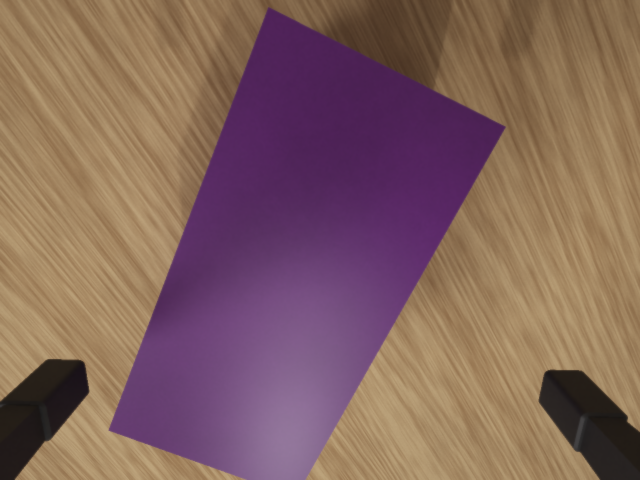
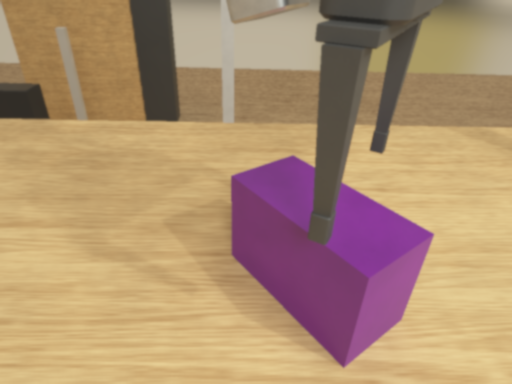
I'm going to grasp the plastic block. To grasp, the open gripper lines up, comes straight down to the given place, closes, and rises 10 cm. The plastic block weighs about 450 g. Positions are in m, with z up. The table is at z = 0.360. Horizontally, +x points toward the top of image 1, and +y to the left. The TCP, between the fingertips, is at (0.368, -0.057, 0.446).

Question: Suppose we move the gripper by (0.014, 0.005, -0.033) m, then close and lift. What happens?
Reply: It's held firmly, and lifts cleanly.

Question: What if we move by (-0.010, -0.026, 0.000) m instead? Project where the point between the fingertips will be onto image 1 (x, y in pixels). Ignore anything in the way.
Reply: (424, 417)

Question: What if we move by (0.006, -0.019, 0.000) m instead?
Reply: (397, 358)
